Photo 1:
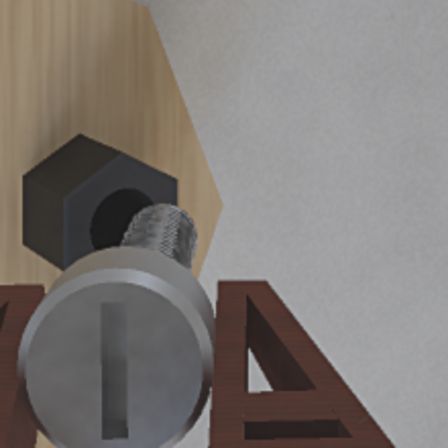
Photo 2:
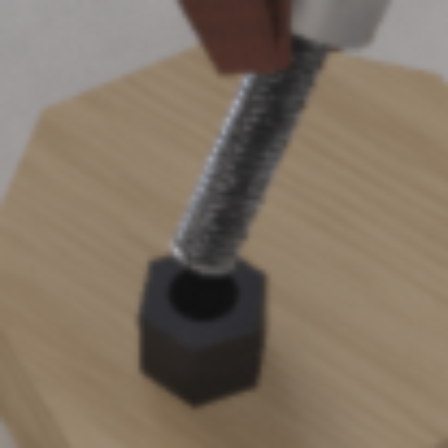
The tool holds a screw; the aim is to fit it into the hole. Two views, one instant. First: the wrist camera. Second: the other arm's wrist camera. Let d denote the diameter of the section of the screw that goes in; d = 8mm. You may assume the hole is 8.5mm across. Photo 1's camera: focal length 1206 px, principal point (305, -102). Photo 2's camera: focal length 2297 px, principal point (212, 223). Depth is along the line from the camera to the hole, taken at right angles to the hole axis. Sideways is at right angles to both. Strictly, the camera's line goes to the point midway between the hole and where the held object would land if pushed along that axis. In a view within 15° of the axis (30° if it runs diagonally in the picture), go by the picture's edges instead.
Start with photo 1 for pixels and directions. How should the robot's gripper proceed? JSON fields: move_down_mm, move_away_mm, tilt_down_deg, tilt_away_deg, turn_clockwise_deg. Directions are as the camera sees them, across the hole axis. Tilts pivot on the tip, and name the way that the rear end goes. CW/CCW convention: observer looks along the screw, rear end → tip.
{"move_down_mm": 0.6, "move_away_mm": -0.4, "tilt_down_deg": -15, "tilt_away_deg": 30, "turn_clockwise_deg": 0}
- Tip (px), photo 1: (162, 238)
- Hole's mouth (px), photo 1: (124, 225)
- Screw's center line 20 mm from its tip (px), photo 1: (142, 293)
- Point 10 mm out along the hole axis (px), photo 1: (165, 247)
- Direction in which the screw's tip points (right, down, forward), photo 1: [-0.03, 0.03, 1.00]
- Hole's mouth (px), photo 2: (203, 293)
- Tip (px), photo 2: (201, 257)
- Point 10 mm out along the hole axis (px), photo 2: (202, 242)
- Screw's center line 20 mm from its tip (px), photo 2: (266, 110)
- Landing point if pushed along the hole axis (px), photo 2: (201, 298)
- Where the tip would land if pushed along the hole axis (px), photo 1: (129, 221)
